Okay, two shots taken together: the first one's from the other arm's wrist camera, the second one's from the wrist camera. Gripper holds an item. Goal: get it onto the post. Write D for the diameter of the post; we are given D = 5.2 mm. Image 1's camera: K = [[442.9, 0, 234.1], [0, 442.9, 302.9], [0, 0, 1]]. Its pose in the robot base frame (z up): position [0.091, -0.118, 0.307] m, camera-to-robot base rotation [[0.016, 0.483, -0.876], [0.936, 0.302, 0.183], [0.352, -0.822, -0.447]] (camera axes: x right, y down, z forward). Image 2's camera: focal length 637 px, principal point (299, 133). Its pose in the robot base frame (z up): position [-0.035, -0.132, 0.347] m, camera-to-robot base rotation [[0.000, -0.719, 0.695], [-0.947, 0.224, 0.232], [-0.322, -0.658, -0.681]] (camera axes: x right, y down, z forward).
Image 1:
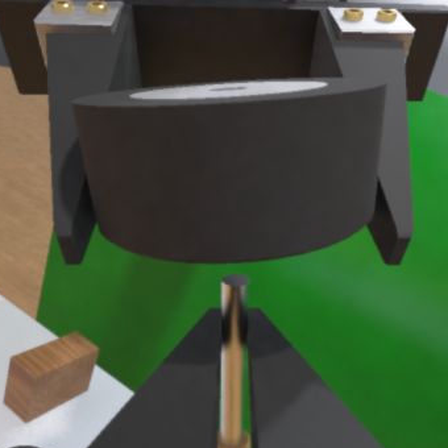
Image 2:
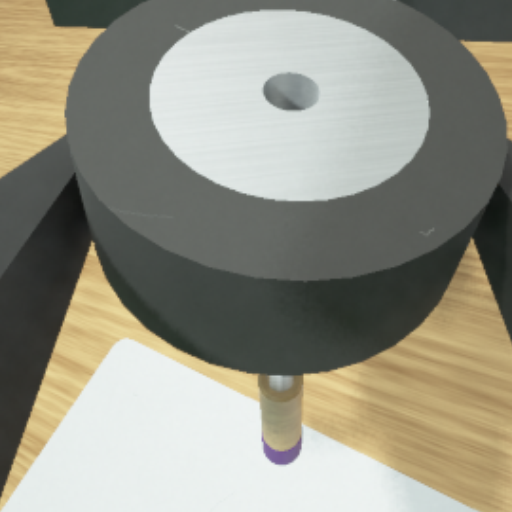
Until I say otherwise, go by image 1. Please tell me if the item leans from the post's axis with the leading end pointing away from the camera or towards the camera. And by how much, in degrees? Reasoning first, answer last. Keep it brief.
If it were straight, the item would be seen about 73° from end-on
It's seen about 73° from end-on
Its back end leans 73 - 73 = 0°
Answer: 0 degrees
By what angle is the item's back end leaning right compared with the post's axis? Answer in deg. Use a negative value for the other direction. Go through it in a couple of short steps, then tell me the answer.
Leading end at (234, 211)
10 mm back along its center line: (231, 151)
If it were straight, that would be at (236, 151)
The difference has a component of 4.5 px left
At about 6.11 px/mm, that's 4.5 / 6.11 = 0.7 mm
Its back end leans asin(0.7 / 10) = 4° that way, so its leading end points right
Answer: -4
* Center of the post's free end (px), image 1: (235, 280)
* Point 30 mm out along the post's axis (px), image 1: (239, 107)
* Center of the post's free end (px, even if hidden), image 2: (278, 259)
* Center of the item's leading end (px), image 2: (280, 202)
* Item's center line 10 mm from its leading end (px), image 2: (285, 149)
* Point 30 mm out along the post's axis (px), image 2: (274, 108)
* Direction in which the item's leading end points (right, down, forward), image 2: [-0.09, 0.70, 0.71]
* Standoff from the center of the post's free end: 13.3 mm
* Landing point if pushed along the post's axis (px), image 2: (281, 259)
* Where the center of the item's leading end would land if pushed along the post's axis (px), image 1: (233, 280)
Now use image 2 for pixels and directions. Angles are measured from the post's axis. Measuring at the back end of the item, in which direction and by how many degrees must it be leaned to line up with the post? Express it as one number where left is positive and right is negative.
+4°
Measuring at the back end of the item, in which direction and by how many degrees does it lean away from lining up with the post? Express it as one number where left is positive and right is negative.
-4°
